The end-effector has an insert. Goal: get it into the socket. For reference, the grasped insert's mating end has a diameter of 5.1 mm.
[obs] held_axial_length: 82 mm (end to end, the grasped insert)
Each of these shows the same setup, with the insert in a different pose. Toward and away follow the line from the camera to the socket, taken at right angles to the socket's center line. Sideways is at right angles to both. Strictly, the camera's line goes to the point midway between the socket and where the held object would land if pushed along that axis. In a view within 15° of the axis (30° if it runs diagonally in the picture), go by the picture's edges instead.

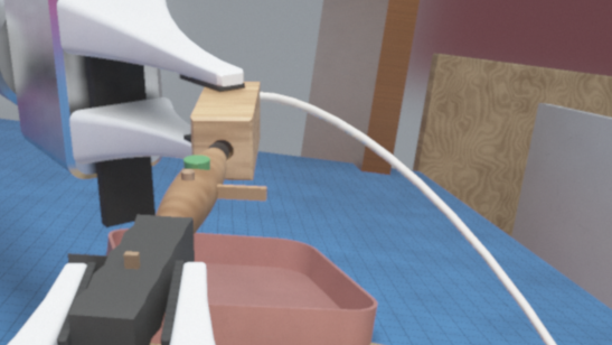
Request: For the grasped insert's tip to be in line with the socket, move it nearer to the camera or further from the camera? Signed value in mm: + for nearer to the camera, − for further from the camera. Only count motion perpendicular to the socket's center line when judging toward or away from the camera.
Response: -1.7
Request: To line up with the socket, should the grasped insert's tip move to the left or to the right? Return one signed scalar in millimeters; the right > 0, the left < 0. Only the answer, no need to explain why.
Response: 0.6
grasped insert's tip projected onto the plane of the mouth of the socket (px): [221, 143]

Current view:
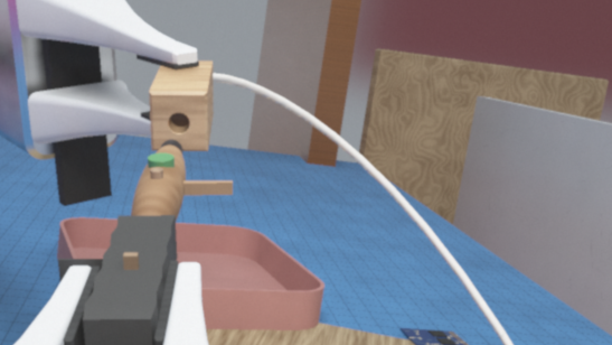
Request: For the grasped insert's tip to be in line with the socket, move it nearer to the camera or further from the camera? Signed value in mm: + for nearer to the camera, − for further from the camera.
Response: 0.0
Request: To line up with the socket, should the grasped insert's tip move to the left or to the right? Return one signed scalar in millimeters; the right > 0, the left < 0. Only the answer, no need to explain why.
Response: 0.0
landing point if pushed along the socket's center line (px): [179, 123]

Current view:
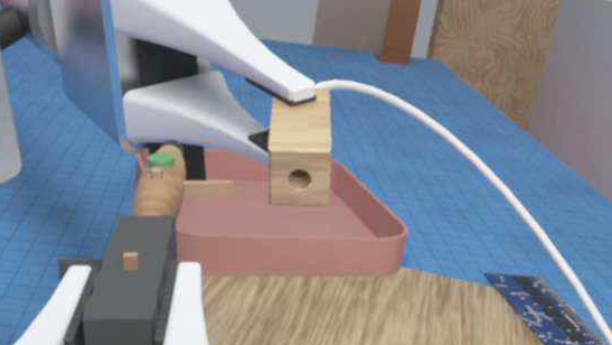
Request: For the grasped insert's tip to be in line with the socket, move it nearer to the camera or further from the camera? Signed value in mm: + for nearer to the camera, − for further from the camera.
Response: -3.9
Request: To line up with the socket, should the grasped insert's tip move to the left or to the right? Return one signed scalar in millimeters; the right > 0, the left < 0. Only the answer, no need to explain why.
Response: 30.0
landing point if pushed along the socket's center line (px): [173, 143]

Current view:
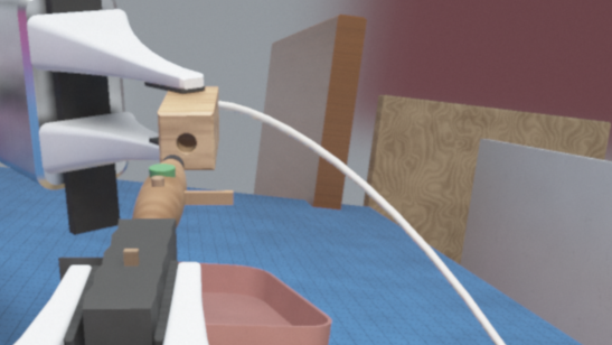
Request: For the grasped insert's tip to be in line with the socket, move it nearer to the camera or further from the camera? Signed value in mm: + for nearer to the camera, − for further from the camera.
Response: -1.2
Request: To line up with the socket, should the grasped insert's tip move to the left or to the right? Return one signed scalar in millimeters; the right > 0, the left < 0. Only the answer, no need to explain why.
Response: 1.5
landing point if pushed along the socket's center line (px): [182, 137]

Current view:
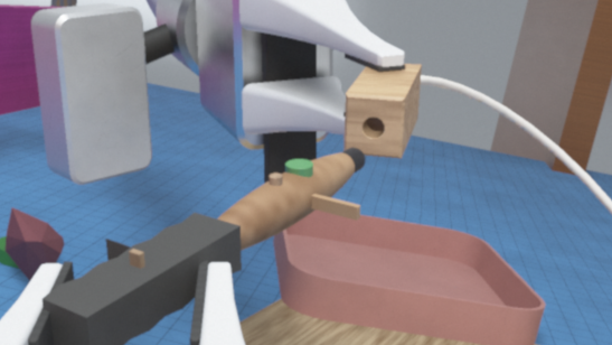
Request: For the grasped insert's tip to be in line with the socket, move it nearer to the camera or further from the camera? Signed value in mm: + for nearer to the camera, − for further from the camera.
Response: -2.5
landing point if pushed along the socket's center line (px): [378, 119]

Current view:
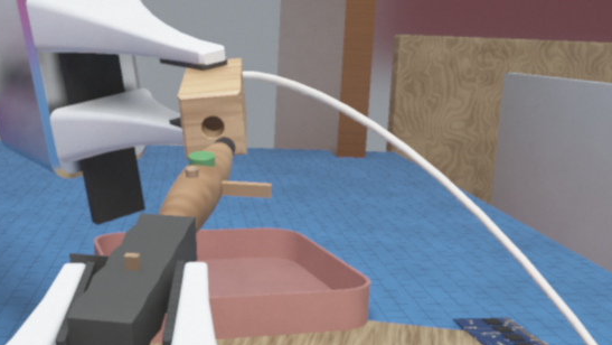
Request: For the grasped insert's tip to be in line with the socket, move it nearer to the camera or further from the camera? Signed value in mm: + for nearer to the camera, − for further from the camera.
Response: 2.0
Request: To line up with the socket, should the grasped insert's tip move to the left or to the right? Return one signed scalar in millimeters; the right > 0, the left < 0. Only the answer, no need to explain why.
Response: -3.3
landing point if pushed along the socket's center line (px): [226, 137]

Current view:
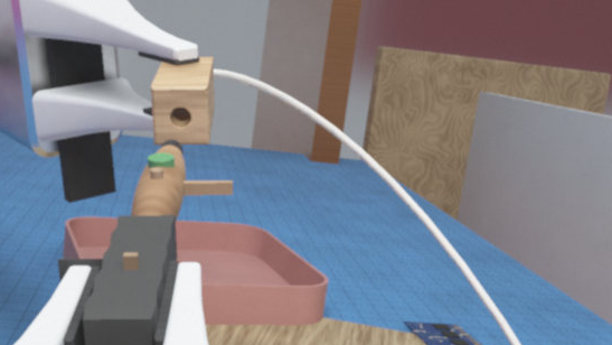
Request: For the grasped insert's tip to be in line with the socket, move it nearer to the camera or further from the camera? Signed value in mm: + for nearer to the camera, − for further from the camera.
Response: 0.0
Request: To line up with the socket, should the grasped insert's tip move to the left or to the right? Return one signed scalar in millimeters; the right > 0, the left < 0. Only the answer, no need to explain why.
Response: 0.0
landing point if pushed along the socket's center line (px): [180, 117]

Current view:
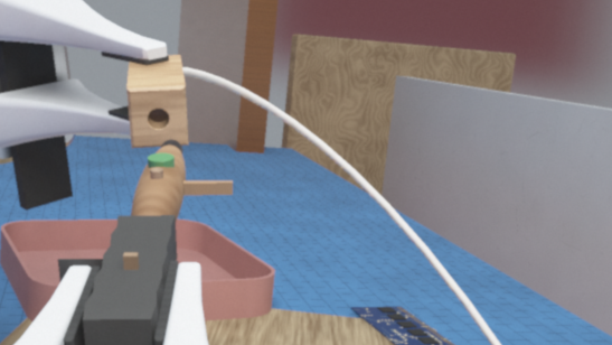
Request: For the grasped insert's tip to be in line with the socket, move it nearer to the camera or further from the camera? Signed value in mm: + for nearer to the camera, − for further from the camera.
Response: 1.1
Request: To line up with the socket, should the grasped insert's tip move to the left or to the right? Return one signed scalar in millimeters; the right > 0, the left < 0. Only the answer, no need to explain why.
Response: -2.7
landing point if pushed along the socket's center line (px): [169, 122]
